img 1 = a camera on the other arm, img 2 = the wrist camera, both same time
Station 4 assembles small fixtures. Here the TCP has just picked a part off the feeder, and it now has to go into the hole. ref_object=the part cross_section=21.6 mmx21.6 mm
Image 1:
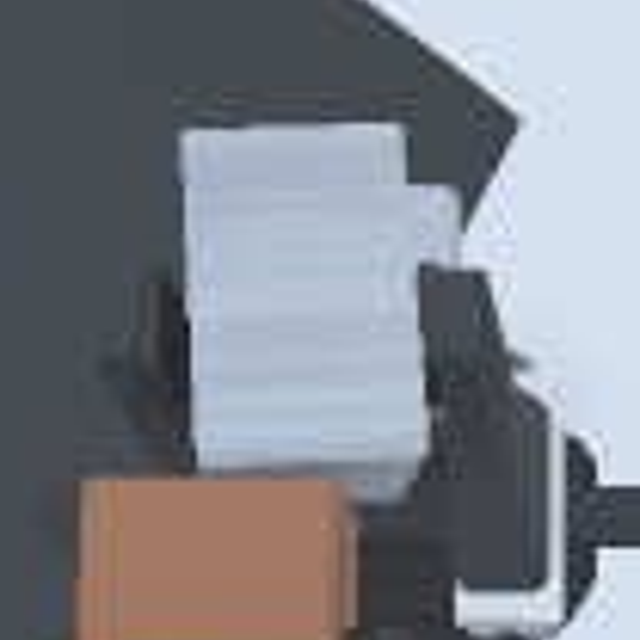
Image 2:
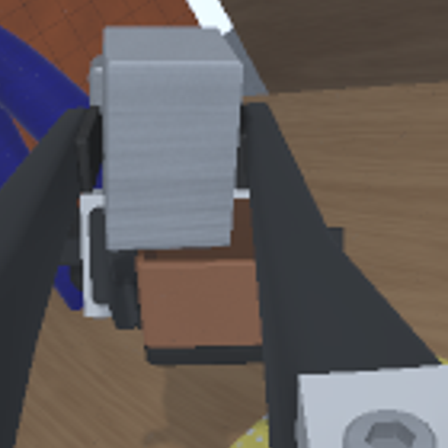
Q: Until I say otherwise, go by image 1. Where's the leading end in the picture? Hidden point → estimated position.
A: (307, 484)
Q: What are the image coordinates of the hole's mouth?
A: (228, 499)
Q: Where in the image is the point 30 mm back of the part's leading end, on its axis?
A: (289, 206)
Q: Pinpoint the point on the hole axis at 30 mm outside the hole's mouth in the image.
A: (238, 221)
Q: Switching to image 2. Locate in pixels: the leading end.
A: (162, 220)
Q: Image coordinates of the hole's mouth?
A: (206, 228)
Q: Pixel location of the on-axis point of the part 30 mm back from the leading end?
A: (167, 67)
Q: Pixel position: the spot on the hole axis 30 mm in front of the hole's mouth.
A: (200, 75)
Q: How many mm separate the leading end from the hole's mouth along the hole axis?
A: 1 mm
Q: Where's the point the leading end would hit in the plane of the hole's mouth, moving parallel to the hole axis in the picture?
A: (163, 225)
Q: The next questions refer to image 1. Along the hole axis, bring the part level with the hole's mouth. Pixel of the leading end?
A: (307, 496)
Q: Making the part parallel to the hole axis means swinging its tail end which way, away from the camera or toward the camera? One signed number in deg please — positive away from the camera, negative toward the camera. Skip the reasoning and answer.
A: -0.9
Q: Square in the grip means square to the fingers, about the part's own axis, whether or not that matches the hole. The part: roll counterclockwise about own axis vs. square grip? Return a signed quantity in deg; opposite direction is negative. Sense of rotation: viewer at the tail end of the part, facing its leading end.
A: 9.6
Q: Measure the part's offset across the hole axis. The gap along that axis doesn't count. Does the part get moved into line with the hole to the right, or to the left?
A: left
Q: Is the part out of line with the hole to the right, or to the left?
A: right
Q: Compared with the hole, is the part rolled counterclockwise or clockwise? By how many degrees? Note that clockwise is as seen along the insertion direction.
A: counterclockwise, 9.6 degrees
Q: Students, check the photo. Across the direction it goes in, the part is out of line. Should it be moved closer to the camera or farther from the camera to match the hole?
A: Farther
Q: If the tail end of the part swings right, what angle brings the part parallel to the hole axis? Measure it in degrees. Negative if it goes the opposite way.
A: 4.8
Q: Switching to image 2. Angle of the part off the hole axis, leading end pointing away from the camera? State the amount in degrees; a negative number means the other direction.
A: 0.5
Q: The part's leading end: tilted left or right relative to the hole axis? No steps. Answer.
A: left
